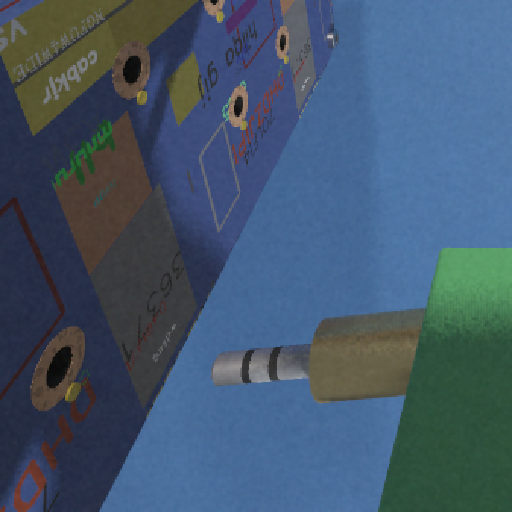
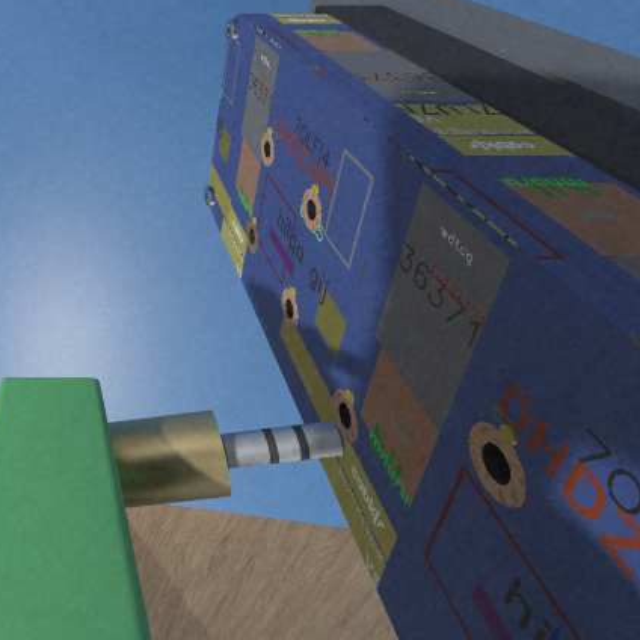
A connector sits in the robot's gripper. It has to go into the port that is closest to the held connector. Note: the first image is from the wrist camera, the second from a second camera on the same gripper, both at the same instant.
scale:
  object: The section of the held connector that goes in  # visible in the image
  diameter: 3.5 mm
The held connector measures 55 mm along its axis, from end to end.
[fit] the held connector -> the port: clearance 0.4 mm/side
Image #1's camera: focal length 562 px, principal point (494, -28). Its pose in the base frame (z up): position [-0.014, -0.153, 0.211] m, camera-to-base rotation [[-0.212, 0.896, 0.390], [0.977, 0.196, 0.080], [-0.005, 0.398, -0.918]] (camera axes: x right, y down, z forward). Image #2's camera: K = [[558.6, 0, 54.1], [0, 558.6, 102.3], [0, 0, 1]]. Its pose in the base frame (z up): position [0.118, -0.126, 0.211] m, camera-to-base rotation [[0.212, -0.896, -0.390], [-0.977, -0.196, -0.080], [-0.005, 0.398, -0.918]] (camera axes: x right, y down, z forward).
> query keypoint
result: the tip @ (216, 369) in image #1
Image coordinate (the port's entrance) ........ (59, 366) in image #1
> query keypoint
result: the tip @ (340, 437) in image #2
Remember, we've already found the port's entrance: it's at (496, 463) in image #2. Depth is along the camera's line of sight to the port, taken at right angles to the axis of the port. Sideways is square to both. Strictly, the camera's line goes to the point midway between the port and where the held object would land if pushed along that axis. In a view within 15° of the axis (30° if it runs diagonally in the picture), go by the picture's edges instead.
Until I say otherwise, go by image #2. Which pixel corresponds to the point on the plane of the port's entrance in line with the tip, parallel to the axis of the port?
(494, 438)
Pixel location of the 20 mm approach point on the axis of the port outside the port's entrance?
(324, 462)
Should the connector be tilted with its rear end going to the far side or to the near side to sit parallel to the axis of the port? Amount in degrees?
Near side, 7.9°
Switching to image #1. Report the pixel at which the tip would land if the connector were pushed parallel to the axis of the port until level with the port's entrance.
(72, 368)
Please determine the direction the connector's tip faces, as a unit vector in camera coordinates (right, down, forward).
[-0.99, 0.15, 0.08]
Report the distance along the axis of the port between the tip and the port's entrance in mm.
18.0 mm
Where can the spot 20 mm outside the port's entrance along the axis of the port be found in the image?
(224, 368)
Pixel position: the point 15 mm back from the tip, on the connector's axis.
(332, 358)
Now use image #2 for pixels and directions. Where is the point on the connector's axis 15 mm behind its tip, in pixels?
(211, 452)
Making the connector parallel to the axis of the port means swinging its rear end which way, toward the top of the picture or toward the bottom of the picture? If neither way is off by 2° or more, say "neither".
Up
